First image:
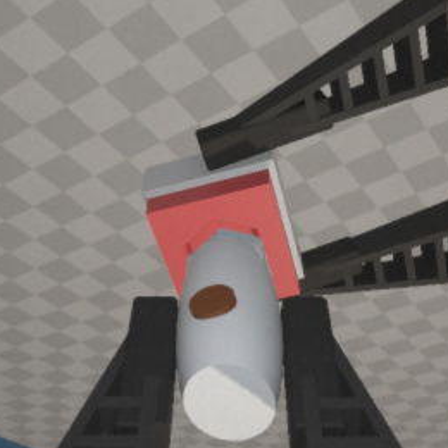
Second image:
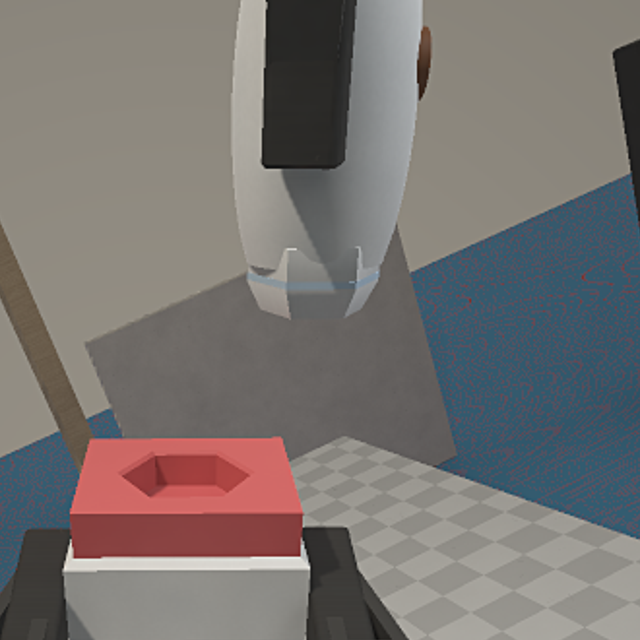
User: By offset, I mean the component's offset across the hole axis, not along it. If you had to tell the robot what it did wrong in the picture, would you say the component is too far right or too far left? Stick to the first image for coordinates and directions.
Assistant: I'd say it's too far right.
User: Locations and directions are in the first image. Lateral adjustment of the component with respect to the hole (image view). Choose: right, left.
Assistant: Left
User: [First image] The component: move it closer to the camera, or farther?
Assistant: Farther
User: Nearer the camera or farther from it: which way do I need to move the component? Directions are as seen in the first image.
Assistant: Farther from it.
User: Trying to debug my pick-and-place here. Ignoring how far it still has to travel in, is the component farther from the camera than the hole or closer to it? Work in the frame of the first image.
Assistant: Closer
